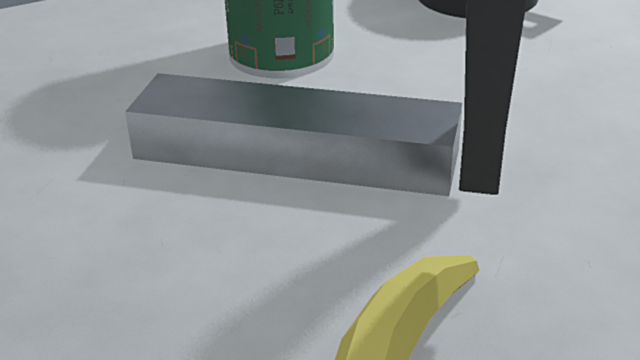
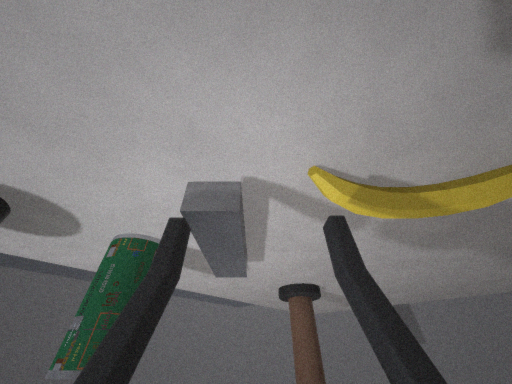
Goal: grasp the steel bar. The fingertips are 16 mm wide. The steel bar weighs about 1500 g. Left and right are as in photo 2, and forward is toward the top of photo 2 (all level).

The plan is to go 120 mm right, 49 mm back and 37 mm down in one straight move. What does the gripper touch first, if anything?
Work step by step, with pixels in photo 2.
Path of the gripper's tip: (256, 223) to (387, 214)
Height above the table: 47 mm to 10 mm
After 88 mm, a finger hits the banana at (421, 210).
Answer: The banana
